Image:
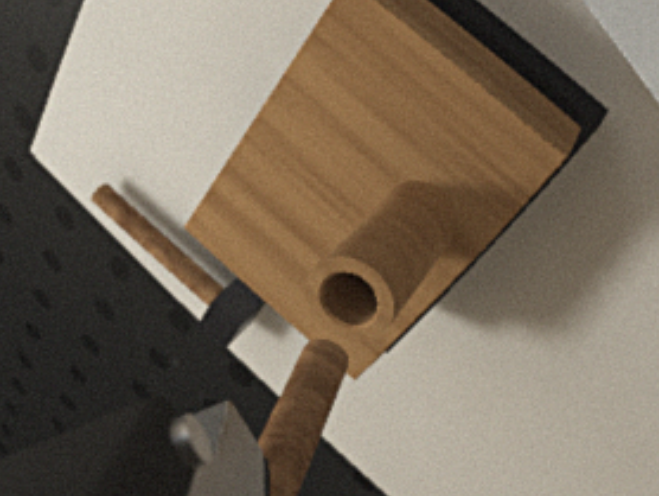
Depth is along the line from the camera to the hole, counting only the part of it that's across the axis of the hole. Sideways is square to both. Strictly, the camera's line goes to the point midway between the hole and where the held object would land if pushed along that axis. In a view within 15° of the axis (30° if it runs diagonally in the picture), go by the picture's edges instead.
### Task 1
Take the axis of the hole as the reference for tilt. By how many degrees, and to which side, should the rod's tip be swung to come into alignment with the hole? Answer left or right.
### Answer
11 degrees, right
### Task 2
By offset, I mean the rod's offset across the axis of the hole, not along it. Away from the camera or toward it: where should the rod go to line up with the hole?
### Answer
Toward it
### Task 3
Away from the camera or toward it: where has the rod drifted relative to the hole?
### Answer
Away from it
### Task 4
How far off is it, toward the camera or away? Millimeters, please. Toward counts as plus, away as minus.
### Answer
-2.2 mm
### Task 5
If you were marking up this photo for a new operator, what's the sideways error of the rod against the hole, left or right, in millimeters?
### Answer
Right, 3.2 mm
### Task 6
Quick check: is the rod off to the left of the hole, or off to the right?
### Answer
It's off to the right.
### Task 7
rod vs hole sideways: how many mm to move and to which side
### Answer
3.2 mm, left
